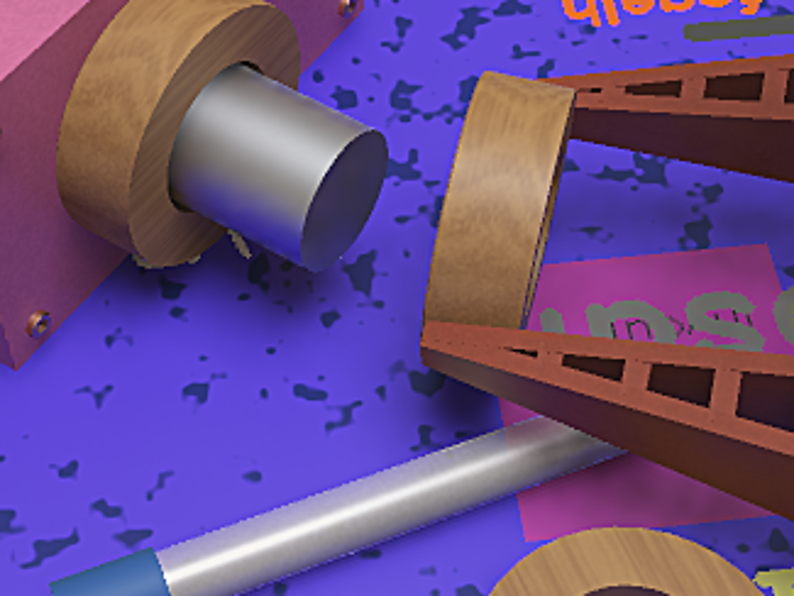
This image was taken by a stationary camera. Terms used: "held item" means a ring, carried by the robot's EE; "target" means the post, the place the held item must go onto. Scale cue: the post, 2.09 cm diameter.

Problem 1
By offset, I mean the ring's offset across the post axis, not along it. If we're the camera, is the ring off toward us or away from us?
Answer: away from us
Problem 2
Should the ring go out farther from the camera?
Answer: No
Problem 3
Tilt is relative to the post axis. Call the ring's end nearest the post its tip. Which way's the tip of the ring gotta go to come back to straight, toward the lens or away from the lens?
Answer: Away
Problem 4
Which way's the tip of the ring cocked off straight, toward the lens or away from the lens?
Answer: Toward
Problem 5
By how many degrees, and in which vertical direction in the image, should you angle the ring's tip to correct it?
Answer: 14° up
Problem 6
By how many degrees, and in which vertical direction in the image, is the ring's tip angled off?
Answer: 14° down
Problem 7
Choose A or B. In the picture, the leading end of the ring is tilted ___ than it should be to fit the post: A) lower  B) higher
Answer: A
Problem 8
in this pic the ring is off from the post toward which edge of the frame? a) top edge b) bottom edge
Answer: a
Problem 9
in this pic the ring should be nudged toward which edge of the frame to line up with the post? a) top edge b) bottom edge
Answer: b
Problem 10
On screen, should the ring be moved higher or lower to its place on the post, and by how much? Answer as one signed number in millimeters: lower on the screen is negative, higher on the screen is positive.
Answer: -5.1 mm
